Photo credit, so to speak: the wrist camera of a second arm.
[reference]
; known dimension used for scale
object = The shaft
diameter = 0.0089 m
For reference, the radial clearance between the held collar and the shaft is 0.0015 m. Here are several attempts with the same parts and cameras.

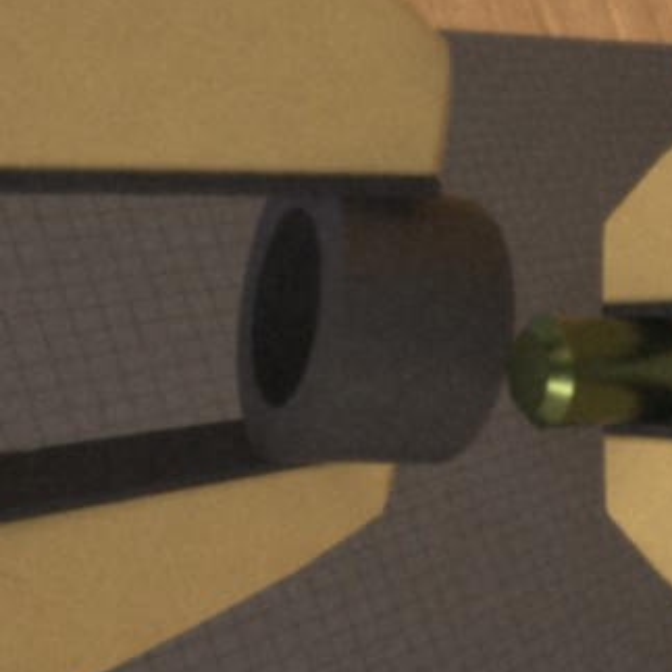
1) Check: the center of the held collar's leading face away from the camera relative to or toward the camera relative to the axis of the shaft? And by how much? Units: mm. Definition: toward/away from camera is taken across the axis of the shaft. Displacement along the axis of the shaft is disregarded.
toward, 2 mm

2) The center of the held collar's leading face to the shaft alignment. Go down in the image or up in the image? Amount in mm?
down, 3 mm

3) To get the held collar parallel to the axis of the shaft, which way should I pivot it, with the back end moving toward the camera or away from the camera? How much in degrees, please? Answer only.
away, 3°

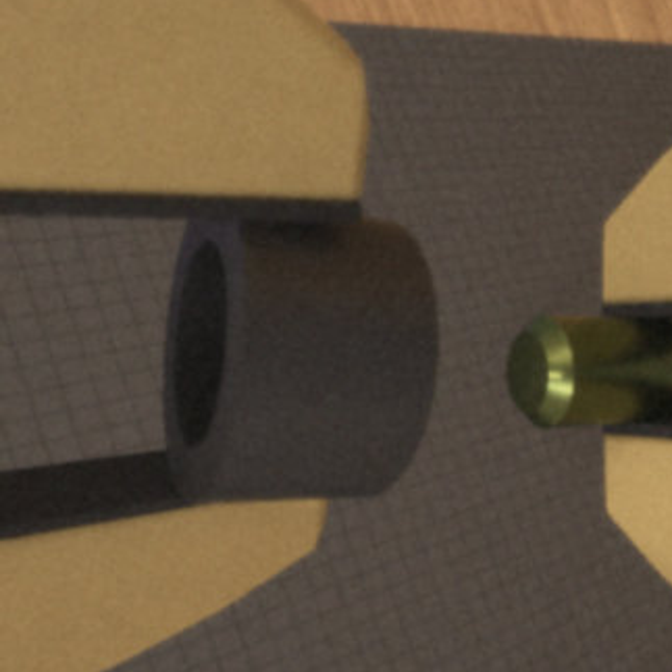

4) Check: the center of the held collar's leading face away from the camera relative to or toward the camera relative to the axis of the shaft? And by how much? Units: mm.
0 mm

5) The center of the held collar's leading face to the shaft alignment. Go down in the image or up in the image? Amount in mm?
down, 1 mm

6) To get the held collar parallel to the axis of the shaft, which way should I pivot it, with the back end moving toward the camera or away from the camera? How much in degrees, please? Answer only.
away, 3°

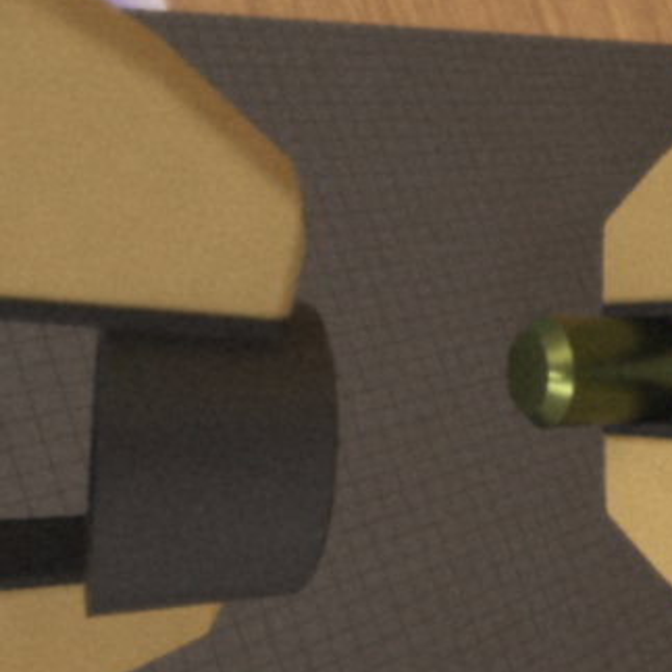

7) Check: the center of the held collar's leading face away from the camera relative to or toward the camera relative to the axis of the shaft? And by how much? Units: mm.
0 mm

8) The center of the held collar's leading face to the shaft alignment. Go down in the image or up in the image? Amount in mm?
up, 4 mm

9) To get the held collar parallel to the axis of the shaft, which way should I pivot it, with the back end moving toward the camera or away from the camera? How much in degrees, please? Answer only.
toward, 2°

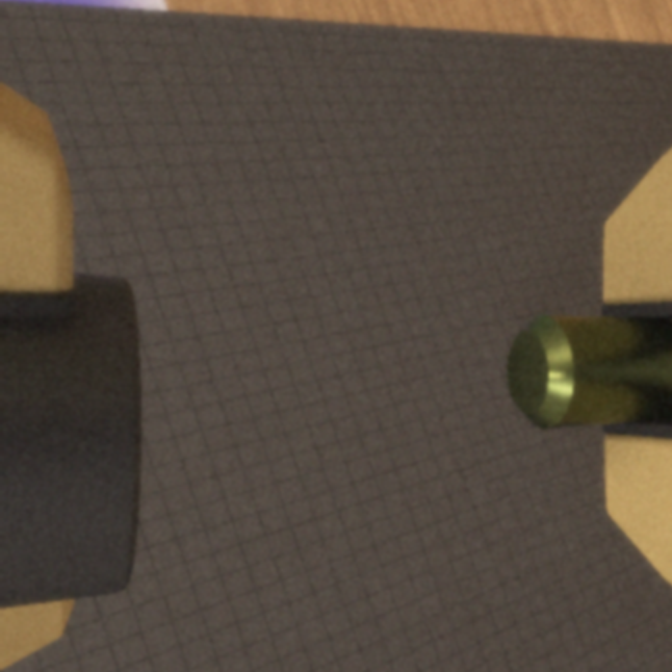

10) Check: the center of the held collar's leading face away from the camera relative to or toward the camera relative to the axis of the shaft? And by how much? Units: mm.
away, 3 mm

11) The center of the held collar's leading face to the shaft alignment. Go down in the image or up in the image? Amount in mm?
up, 3 mm

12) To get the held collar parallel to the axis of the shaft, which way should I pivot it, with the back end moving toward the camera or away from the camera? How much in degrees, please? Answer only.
0°

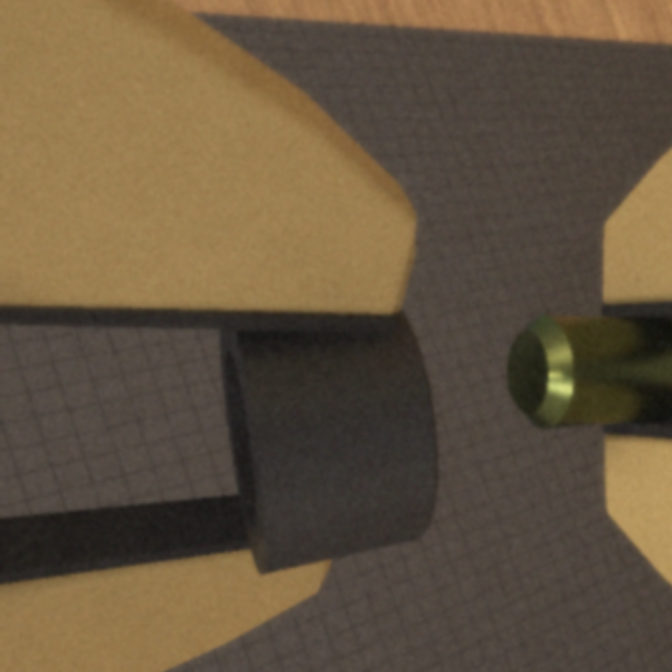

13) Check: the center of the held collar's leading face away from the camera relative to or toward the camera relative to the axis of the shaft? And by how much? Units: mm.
away, 4 mm

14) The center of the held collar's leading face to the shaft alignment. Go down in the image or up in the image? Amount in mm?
up, 3 mm

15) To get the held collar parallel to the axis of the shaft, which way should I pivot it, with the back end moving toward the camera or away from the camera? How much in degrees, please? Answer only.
toward, 6°

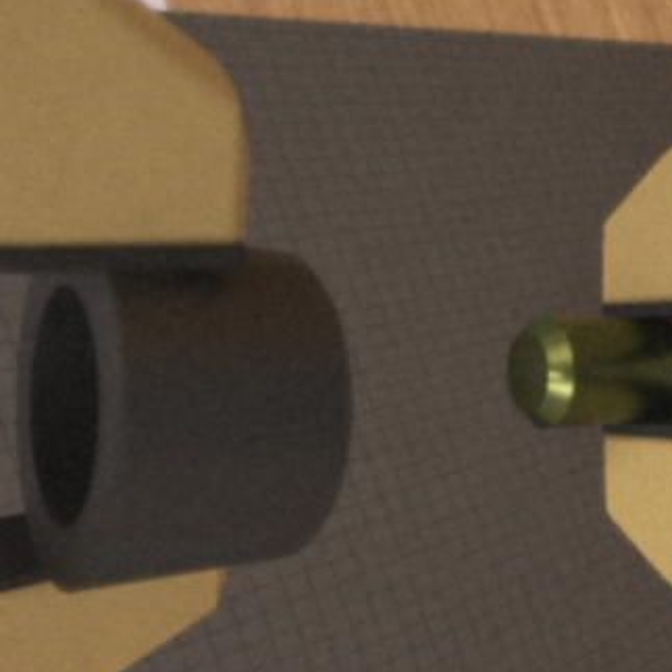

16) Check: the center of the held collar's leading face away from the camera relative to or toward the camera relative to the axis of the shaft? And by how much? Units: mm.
toward, 2 mm

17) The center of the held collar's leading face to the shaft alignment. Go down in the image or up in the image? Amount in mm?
up, 2 mm

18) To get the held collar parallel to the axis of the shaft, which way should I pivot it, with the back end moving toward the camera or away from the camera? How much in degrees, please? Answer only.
away, 11°

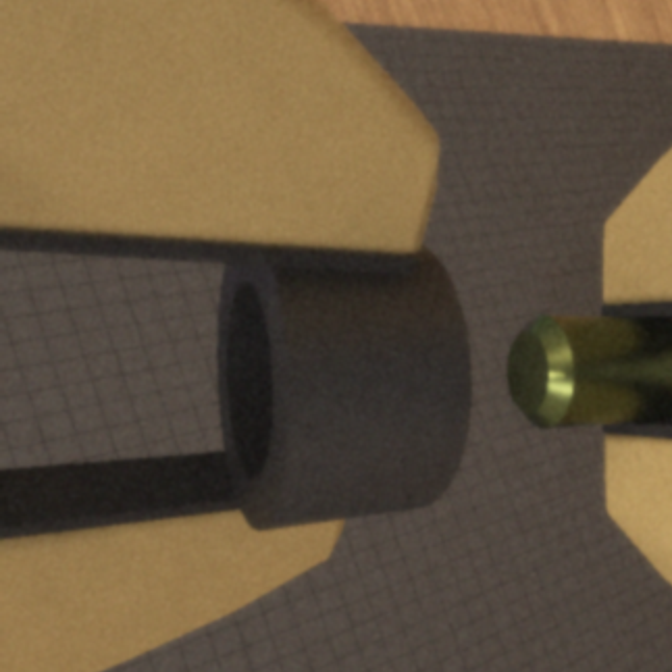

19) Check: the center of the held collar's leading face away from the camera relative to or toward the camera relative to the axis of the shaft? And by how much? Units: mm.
0 mm

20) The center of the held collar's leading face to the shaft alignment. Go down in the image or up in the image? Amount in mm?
0 mm

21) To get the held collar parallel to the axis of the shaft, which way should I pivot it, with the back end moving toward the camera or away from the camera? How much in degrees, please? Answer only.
0°
